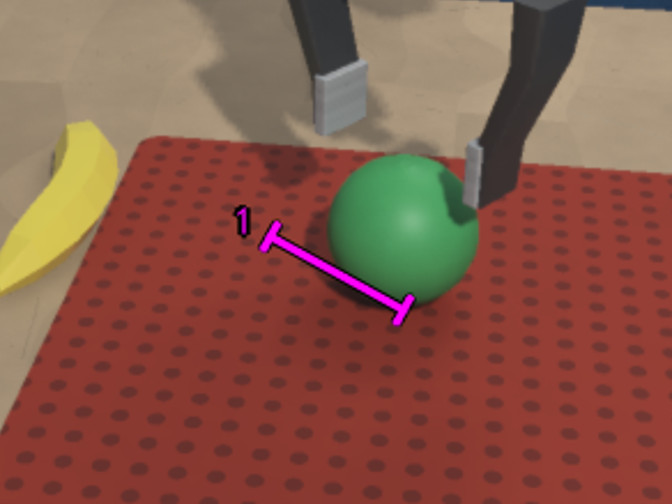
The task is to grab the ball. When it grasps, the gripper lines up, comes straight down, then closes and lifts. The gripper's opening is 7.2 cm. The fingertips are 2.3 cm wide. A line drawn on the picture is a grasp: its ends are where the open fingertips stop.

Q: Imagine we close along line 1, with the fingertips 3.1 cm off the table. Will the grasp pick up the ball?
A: No
